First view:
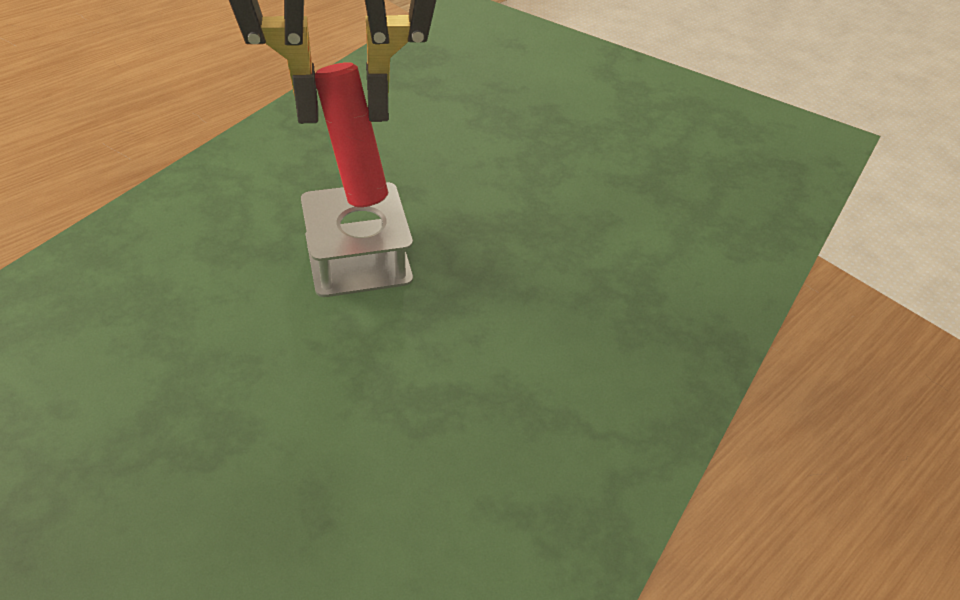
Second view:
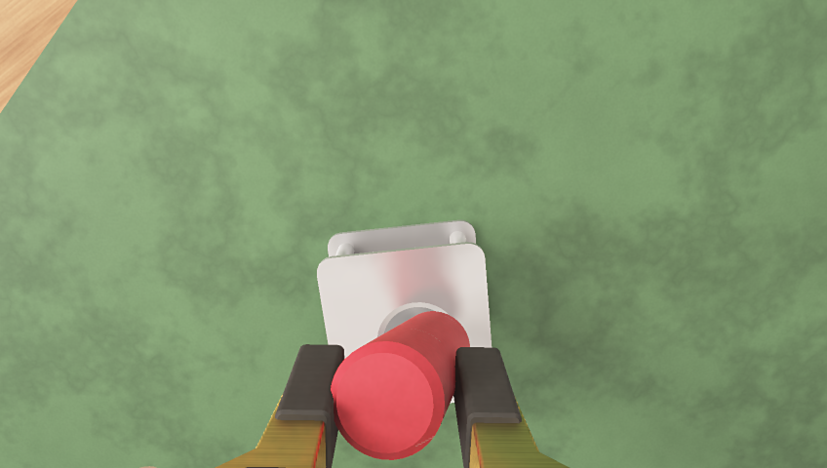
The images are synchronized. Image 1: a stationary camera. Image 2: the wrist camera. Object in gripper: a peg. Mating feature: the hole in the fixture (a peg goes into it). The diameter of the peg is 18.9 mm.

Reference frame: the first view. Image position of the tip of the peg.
[369, 200]
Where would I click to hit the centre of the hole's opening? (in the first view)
[361, 221]
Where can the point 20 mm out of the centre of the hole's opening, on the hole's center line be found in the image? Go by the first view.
[359, 186]
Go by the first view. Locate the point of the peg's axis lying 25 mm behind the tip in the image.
[355, 147]
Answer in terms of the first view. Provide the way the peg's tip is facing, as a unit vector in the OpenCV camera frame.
[0.17, 0.87, 0.46]
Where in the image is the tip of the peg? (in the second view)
[434, 347]
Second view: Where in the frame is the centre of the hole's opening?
[418, 340]
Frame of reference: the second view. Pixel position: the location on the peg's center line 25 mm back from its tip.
[419, 364]
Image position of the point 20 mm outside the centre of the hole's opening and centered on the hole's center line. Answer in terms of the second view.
[419, 377]
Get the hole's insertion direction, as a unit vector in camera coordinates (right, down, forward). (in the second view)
[-0.01, -0.28, 0.96]
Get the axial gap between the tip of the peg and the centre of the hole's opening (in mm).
9.8
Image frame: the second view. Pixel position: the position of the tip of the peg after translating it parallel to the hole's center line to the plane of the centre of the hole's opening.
[432, 330]
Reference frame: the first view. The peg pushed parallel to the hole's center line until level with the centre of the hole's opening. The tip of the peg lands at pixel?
[369, 216]
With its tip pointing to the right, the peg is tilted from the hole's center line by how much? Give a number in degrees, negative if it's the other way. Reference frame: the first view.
10.6
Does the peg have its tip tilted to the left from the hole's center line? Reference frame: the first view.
No
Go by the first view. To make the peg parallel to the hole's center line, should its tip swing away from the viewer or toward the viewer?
Away
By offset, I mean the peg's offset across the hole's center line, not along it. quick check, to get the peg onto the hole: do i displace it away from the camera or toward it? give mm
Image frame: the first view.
toward the camera, 3.0 mm
